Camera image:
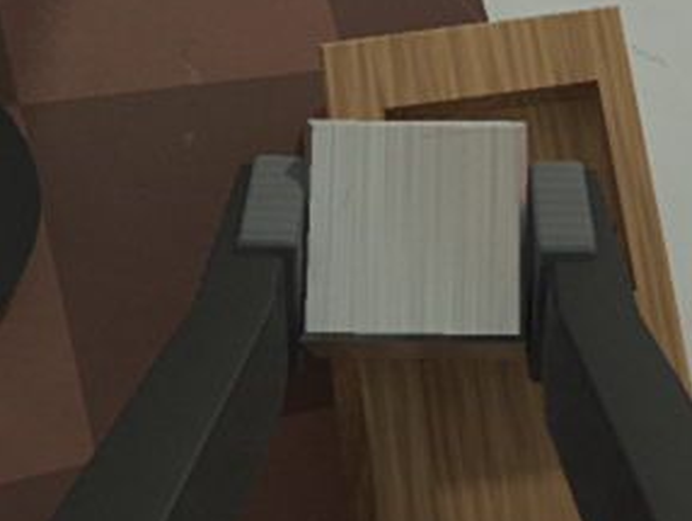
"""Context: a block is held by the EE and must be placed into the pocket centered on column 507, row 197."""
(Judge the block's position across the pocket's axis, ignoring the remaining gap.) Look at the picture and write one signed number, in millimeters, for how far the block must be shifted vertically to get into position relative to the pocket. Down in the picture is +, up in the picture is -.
-10.0 mm
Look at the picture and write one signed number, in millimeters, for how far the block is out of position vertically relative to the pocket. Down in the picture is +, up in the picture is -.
+10.0 mm
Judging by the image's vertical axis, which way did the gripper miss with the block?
Down
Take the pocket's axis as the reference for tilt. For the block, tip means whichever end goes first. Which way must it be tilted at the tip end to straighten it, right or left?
left
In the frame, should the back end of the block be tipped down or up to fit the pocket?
up
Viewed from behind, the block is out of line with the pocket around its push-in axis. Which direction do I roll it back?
Counterclockwise
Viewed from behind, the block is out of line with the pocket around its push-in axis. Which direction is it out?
Clockwise
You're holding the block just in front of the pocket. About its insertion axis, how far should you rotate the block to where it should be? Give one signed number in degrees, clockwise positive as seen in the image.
-9°
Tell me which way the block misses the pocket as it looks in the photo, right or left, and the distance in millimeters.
Left, 12.4 millimeters
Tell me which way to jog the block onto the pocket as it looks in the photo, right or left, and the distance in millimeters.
Right, 12.4 millimeters
